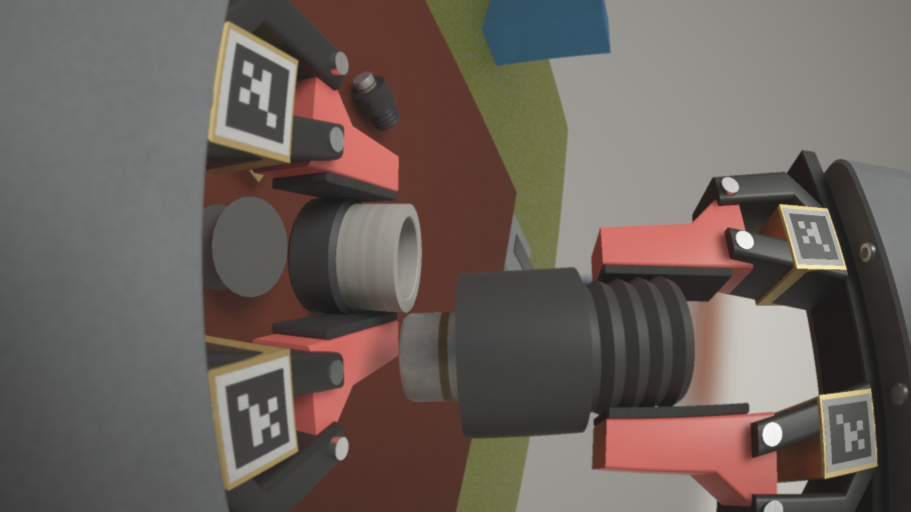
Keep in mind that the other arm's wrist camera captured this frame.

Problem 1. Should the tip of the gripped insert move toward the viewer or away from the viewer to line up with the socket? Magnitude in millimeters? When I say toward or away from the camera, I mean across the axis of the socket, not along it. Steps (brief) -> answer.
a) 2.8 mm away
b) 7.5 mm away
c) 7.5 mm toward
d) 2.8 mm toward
Tip at (408, 357), socket at (409, 258)
Gap along the axis ≈ 3.0 mm
Pushed straight in, it lands at (394, 356)
Its miss has a component of 9.2 px toward the viewer
Scale that way ≈ 1.23 px/mm
Offset = 9.2 / 1.23 = 7.5 mm
Final answer: b

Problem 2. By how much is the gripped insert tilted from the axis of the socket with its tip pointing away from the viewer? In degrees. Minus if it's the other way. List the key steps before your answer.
If it were straight, the gripped insert would be seen about 76° from end-on
It's seen about 78° from end-on
Its tail end leans 78 - 76 = 2° away from the viewer, so its tip points toward the viewer
Final answer: -2

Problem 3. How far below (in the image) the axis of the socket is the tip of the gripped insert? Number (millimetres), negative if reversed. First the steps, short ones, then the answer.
Tip at (408, 357), socket at (409, 258)
Gap along the axis ≈ 3.0 mm
Pushed straight in, it lands at (394, 356)
Its miss has a component of 99.2 px toward the bottom of the picture
Scale that way ≈ 4.64 px/mm
Offset = 99.2 / 4.64 = 21.4 mm
Final answer: 21.4

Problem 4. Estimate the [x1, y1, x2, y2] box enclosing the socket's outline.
[397, 217, 418, 299]

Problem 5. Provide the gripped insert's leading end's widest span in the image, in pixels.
83 px

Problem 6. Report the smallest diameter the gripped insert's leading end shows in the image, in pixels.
18 px

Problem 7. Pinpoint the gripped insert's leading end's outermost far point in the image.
(416, 353)

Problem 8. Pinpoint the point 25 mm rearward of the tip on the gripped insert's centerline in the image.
(531, 352)

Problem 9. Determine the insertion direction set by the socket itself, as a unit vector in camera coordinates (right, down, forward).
[-0.99, -0.03, 0.15]

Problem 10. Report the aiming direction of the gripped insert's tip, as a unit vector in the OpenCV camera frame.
[-0.99, 0.06, 0.10]

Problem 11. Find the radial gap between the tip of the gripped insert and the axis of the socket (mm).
22.7 mm
